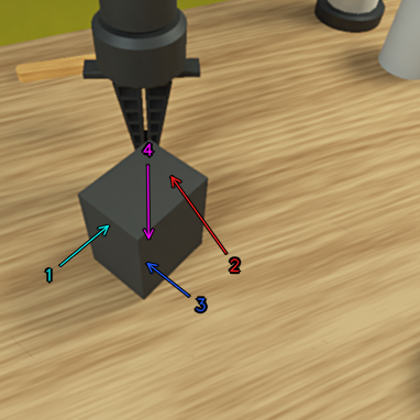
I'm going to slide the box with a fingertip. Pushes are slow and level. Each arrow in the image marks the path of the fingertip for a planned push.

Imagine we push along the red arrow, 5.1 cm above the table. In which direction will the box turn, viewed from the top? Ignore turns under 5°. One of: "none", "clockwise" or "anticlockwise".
anticlockwise

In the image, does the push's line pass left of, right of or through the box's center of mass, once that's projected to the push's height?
Right of it

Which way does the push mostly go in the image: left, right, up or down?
up

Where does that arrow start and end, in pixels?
From [226, 253] to [171, 177]
